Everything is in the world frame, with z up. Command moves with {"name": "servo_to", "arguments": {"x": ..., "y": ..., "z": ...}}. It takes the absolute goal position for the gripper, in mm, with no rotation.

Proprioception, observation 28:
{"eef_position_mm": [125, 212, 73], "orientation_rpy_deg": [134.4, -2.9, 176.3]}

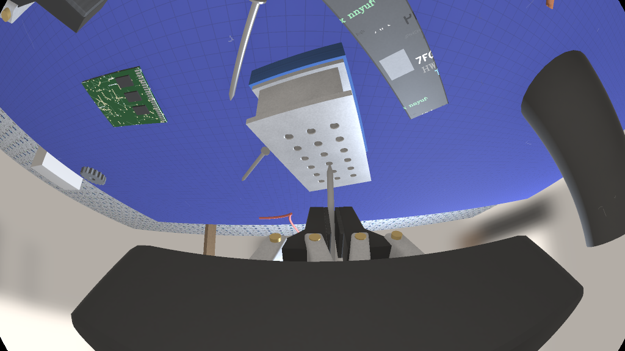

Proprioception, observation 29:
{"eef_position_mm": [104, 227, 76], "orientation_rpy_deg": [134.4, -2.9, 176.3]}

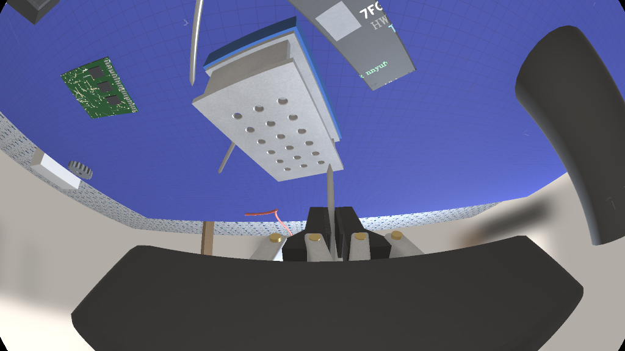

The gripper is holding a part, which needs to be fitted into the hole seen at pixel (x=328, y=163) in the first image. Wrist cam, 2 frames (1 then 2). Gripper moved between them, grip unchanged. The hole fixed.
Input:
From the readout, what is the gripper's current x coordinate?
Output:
104
